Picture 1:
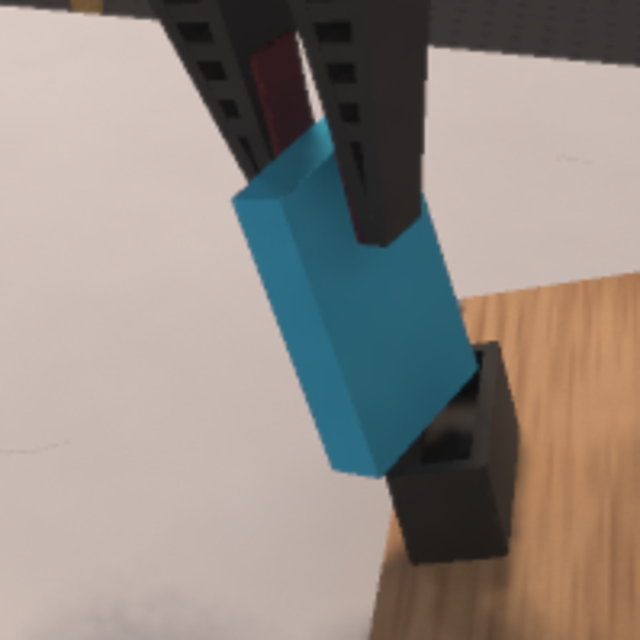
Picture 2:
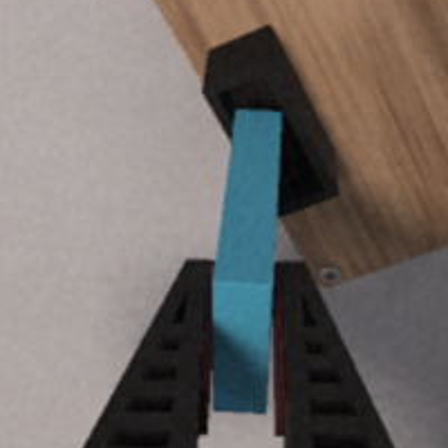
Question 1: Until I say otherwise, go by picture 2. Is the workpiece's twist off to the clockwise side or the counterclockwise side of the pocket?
clockwise
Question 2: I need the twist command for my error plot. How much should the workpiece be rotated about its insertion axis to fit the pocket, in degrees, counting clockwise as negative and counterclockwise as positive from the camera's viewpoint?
27°
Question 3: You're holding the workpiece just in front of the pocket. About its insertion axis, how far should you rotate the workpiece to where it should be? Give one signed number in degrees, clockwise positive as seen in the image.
-27°
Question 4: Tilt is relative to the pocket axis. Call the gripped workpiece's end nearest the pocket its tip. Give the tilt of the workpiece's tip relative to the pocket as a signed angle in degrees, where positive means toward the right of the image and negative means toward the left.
+2°
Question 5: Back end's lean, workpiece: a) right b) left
b
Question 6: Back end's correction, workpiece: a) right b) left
a
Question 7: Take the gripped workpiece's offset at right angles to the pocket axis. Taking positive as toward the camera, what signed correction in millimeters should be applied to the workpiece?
+6.8 mm
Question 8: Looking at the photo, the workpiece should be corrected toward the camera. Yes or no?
Yes
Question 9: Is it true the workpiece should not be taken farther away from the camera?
Yes
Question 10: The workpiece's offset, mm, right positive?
-3.7 mm
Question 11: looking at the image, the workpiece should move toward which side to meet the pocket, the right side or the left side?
the right side
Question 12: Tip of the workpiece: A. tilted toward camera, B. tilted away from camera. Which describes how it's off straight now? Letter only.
A
